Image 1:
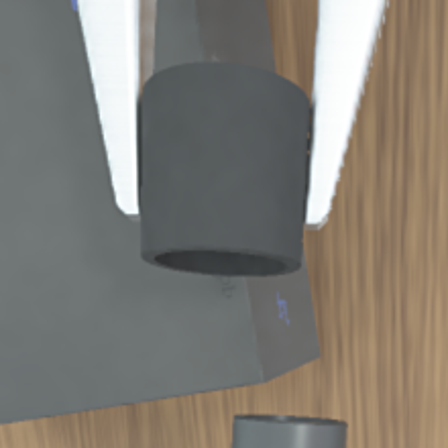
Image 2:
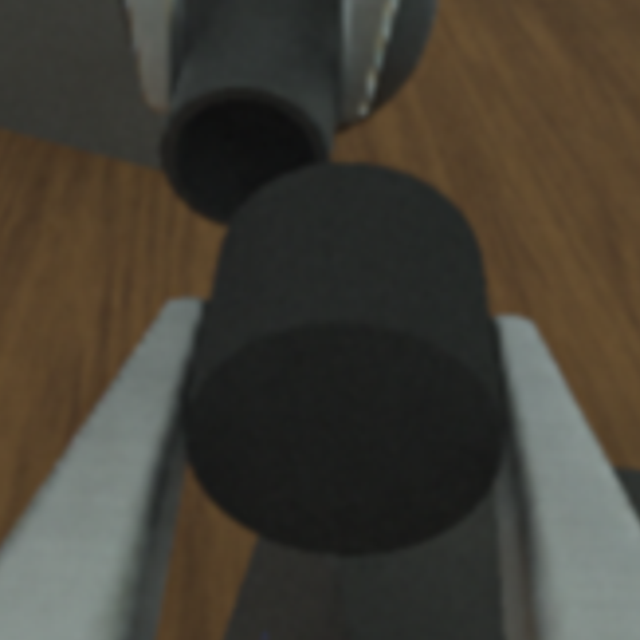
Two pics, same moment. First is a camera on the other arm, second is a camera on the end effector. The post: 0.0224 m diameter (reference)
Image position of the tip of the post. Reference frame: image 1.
x=290, y=418
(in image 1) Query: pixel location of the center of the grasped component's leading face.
x=221, y=264
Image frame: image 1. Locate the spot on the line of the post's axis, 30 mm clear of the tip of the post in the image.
x=301, y=256
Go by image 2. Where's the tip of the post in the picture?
x=245, y=161
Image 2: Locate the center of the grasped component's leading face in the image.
x=350, y=276
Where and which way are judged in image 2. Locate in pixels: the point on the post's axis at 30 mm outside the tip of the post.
x=216, y=306
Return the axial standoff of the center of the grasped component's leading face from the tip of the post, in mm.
27 mm
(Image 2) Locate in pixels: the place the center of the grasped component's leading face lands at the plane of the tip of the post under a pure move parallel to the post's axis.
x=357, y=147
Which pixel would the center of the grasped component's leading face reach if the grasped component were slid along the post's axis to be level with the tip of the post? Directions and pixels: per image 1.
x=214, y=414
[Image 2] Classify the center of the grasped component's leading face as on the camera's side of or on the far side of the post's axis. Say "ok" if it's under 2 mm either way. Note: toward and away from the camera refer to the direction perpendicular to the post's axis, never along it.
Camera's side
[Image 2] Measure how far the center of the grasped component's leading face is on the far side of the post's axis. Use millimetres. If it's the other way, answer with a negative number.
-4
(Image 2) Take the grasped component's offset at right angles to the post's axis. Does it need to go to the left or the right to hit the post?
left
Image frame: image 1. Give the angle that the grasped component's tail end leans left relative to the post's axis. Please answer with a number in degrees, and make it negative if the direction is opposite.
0.6
